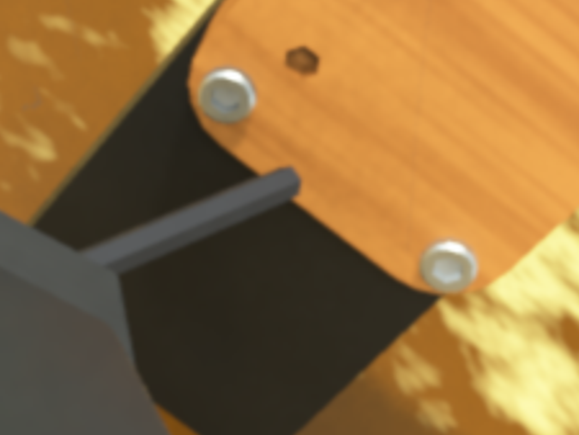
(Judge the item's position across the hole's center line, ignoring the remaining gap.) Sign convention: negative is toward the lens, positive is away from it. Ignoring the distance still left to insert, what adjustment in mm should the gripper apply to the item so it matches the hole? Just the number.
-1.2
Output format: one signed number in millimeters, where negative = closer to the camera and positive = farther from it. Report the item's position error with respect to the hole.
1.2
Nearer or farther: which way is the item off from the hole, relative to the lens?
Farther
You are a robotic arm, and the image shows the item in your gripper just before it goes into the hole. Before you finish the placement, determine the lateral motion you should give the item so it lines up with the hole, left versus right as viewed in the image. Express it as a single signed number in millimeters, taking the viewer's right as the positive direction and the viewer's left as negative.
-2.6 mm
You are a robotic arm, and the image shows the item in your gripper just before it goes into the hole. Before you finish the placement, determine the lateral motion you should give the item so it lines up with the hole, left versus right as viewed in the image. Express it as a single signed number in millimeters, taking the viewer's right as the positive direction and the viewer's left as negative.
-2.6 mm
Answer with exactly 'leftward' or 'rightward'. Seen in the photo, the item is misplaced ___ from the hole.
rightward
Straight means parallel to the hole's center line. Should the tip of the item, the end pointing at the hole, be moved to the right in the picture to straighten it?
No
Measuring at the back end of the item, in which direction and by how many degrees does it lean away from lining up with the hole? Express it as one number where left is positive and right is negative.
+34°
